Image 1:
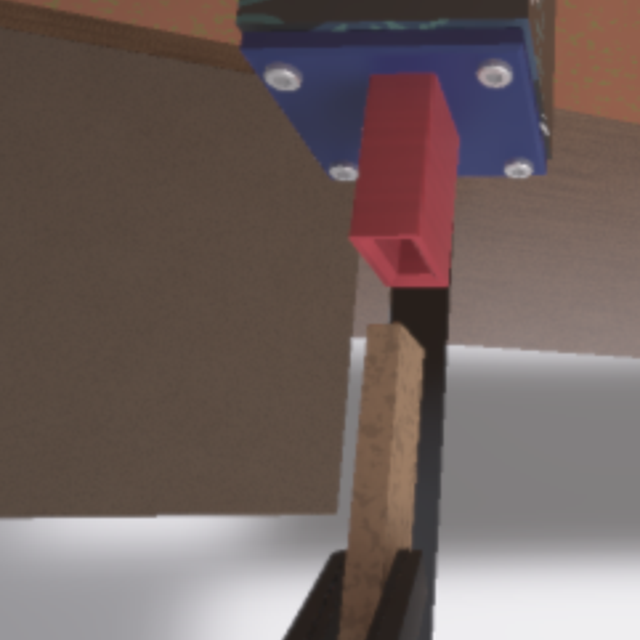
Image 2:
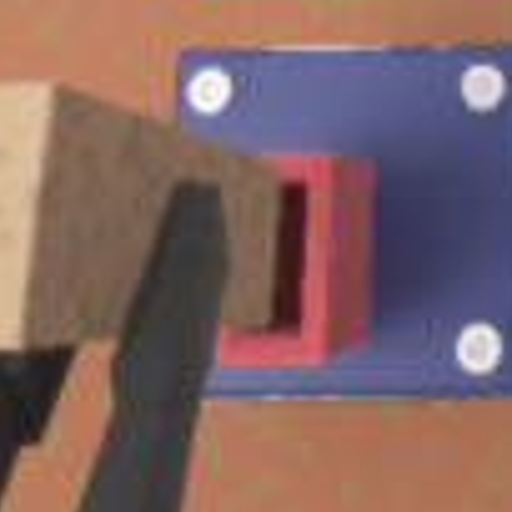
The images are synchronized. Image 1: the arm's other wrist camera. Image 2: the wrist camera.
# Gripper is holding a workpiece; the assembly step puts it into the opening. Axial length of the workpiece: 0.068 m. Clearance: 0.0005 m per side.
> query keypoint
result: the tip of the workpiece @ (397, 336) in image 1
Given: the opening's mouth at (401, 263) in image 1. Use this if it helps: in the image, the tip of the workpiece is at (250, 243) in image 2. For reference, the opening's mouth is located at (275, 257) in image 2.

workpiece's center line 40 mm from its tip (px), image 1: (377, 589)
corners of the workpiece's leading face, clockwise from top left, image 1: (367, 323), (401, 322), (423, 348), (393, 349)
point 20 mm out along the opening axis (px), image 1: (390, 374)
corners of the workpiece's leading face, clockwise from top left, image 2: (231, 164), (282, 164), (270, 325), (217, 325)
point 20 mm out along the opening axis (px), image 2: (232, 261)
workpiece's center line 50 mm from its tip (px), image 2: (90, 223)
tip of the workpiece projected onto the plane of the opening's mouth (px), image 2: (276, 242)
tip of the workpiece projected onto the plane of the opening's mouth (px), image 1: (404, 266)
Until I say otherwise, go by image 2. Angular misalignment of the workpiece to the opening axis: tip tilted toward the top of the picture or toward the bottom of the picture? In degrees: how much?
down, 2 deg
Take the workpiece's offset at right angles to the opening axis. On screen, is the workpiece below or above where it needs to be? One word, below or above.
above
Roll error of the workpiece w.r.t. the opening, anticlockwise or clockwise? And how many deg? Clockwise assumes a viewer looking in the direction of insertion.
clockwise, 1 deg
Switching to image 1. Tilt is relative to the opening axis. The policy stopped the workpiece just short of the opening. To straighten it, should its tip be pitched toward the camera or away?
Its tip should be pitched away from the camera.
